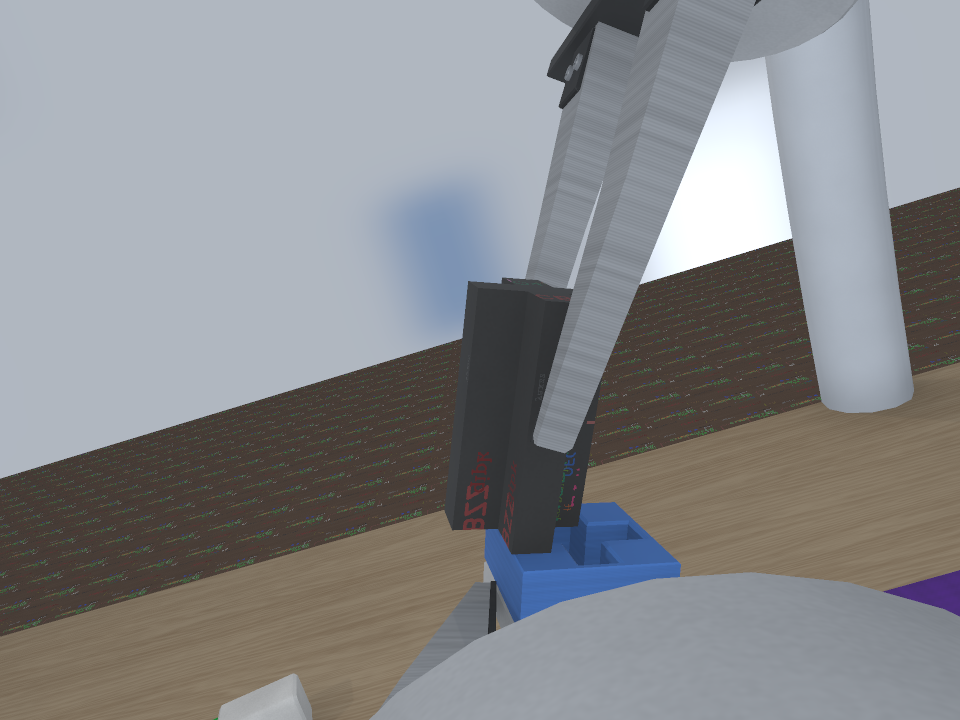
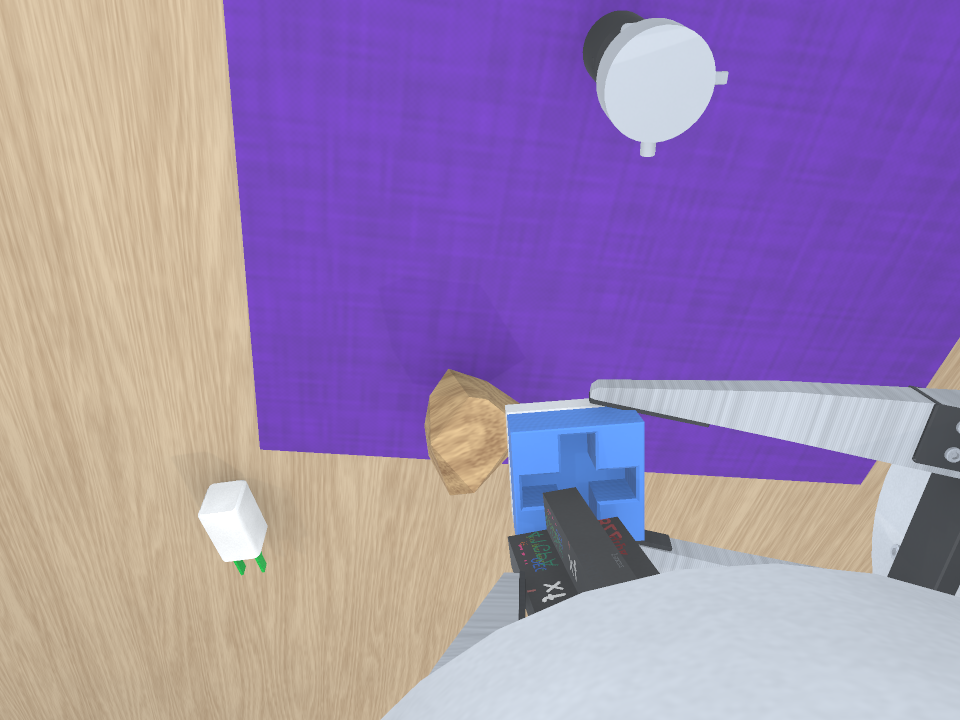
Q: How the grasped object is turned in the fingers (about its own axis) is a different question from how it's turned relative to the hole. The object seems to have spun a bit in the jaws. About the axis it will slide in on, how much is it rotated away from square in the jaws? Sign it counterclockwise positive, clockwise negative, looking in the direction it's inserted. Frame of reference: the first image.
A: 6°
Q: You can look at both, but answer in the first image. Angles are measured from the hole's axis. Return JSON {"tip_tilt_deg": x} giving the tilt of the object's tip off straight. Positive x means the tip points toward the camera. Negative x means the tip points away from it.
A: {"tip_tilt_deg": -5}
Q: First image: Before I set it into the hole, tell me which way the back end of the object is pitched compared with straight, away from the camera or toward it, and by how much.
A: Toward the camera by 5°
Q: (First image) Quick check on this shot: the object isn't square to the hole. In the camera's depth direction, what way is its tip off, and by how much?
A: Away from the camera, 5°
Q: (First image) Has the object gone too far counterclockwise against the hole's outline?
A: Yes
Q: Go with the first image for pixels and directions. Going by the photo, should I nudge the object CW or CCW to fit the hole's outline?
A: Nudge it 3° CW.
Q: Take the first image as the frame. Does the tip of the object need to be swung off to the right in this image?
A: Yes.
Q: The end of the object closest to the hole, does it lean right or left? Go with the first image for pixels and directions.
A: It leans left.
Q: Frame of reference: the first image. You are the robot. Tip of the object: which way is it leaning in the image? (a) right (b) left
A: b
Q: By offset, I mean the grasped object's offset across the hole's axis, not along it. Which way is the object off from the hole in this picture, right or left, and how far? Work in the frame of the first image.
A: Left, 15.8 mm
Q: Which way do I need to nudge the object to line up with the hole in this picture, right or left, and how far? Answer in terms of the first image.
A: Right, 15.8 mm
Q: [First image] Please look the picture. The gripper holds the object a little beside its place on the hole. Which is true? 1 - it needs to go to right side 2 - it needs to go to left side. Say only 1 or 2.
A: 1
